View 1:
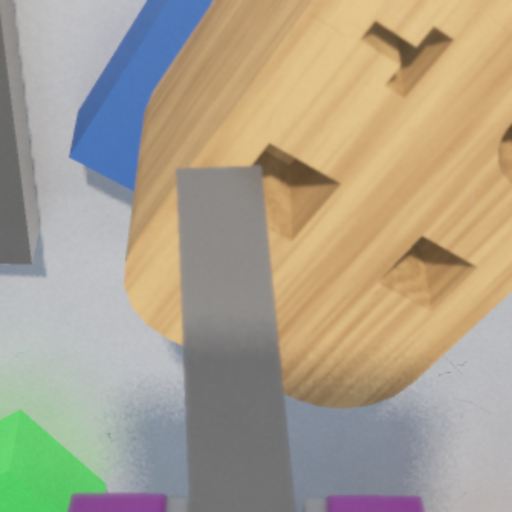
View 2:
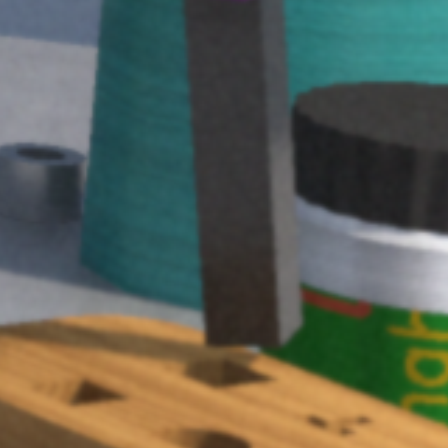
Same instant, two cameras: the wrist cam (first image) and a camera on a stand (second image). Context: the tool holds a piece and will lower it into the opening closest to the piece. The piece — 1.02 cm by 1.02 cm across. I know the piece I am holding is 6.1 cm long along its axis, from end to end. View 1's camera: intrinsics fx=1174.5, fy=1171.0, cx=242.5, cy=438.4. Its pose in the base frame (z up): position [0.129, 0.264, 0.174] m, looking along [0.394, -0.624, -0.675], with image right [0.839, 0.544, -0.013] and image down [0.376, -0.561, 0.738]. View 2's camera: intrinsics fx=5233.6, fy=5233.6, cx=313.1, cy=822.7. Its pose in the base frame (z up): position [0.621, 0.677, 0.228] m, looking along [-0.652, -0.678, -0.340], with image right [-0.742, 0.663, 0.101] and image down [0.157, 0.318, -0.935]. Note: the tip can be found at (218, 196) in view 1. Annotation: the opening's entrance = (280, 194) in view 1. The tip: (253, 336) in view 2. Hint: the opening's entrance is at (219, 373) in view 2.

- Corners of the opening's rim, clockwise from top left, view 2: (160, 366), (223, 358), (279, 380), (215, 388)
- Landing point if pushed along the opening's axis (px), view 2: (251, 362)
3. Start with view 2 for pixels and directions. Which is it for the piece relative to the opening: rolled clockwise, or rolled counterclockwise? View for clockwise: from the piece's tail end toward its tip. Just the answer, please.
Counterclockwise
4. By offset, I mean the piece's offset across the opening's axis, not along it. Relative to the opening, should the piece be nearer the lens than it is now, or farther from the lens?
Nearer
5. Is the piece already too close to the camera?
No
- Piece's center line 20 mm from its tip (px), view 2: (245, 187)
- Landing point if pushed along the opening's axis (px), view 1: (219, 179)
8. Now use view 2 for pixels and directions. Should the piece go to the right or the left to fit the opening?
It should go to the left.
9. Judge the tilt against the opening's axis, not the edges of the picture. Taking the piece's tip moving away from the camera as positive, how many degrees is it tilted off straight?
2°
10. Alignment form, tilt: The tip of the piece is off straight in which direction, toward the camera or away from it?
The tip is off straight by 2° away from the camera.
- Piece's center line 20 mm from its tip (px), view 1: (227, 320)
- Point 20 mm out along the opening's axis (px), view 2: (234, 222)
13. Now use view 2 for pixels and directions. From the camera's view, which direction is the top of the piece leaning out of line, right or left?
Left
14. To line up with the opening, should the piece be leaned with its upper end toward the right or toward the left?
Its upper end should be leaned toward the right.
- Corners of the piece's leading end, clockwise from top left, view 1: (175, 166), (261, 163), (259, 224), (178, 227)
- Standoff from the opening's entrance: 3.5 mm
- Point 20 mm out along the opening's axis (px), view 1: (282, 297)
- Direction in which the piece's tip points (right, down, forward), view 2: [0.05, 0.93, 0.37]
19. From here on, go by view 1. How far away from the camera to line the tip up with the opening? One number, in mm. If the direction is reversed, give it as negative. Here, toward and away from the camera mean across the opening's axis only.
2.0
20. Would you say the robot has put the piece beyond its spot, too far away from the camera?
No
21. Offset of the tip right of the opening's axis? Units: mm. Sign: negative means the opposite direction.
-7.7
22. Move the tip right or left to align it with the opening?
Right
